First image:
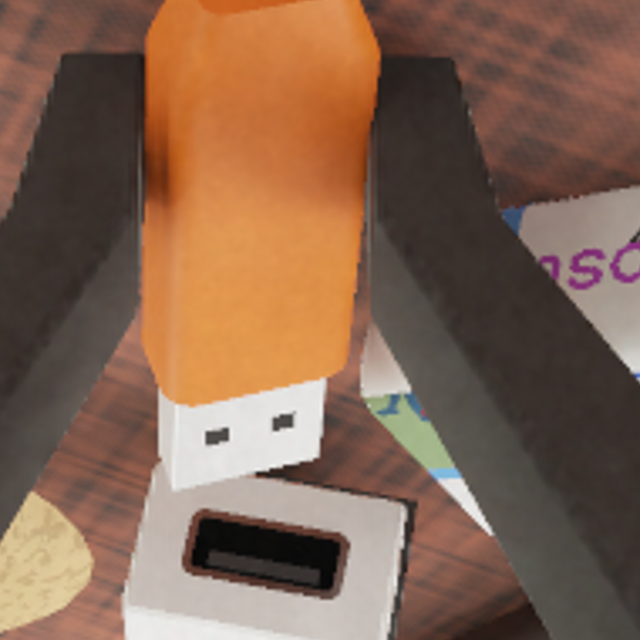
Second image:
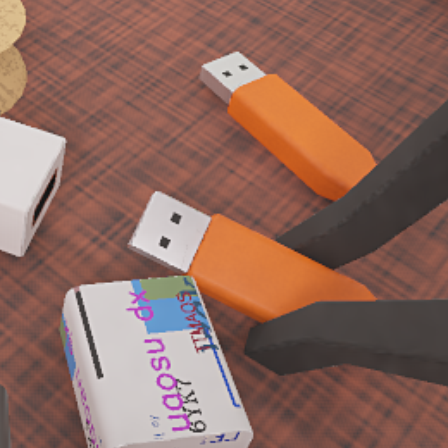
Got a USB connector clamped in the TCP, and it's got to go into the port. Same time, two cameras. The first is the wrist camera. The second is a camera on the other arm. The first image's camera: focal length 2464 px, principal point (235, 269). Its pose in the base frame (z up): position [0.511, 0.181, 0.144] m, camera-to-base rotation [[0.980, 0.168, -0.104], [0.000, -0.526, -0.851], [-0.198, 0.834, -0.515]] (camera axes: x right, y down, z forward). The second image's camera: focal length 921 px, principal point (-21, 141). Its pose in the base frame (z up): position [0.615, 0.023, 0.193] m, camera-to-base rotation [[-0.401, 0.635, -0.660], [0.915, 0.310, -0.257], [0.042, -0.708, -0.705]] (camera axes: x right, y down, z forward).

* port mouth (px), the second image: (44, 197)
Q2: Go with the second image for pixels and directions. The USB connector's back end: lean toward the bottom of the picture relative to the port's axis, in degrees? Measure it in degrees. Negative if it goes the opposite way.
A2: 8
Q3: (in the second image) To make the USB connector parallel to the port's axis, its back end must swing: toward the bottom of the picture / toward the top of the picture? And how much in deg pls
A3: 8 degrees up
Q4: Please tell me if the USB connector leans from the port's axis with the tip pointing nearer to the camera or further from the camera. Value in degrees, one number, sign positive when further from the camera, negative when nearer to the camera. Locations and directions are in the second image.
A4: -9
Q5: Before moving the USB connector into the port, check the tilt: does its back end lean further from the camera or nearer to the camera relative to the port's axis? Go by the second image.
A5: further
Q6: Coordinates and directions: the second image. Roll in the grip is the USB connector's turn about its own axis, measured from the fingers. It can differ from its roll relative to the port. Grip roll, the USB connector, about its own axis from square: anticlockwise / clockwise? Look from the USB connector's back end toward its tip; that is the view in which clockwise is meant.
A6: anticlockwise
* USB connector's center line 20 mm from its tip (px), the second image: (235, 265)
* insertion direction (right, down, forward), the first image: [0.00, 0.53, 0.85]
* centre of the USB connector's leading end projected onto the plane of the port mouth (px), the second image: (48, 186)
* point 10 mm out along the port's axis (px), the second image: (91, 214)
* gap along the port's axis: 19 mm
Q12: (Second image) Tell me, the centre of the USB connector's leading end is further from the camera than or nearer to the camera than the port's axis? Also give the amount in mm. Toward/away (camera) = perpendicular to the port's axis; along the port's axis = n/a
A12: 1 mm further
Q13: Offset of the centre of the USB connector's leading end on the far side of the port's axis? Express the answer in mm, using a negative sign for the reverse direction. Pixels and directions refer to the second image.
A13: 1
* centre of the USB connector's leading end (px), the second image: (141, 218)
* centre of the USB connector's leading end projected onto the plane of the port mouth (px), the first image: (238, 559)
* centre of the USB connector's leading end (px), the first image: (238, 454)
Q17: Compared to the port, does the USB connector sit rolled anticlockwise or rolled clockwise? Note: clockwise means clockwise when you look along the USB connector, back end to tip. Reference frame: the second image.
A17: anticlockwise
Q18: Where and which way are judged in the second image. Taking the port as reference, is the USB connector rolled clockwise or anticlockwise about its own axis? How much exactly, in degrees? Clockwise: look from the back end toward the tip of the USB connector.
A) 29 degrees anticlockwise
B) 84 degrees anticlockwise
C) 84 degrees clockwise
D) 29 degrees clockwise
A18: A
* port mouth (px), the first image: (265, 553)
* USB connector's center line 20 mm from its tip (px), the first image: (249, 280)
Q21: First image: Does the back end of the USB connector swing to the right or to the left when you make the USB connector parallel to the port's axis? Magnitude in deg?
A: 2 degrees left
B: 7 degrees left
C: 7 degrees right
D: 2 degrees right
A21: A
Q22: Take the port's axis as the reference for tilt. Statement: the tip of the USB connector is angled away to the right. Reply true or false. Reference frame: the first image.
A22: false
